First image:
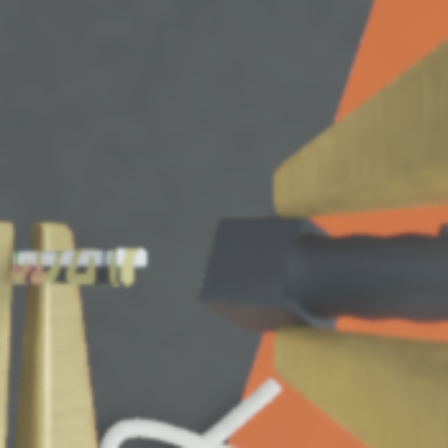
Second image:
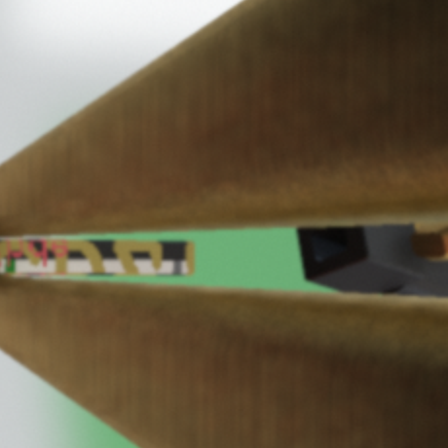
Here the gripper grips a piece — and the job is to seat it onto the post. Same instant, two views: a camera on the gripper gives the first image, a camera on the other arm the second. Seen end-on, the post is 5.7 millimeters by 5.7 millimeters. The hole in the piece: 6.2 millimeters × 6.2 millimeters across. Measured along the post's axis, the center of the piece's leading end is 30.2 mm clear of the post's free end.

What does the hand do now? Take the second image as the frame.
Swing the piece's rear end 14° up in the image, pivoting on its leading end. Roll it 22° counterclockwise, as seen from its rear end. Move the piece 3 mm down in the image and 1 mm farther from the camera. Then guide it straight on.
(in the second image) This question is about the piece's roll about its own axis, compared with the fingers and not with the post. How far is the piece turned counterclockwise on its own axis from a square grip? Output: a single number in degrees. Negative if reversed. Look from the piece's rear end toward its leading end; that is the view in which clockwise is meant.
-22
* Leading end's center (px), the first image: (233, 275)
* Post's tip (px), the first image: (131, 267)
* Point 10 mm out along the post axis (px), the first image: (167, 267)
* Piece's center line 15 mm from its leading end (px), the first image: (331, 276)
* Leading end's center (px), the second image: (329, 239)
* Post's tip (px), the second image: (181, 258)
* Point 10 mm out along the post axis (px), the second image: (230, 258)
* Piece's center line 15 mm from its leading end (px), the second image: (393, 261)
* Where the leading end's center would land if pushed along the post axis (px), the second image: (186, 237)
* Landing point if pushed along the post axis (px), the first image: (112, 273)
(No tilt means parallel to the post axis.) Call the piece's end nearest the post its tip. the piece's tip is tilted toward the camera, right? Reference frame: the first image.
yes
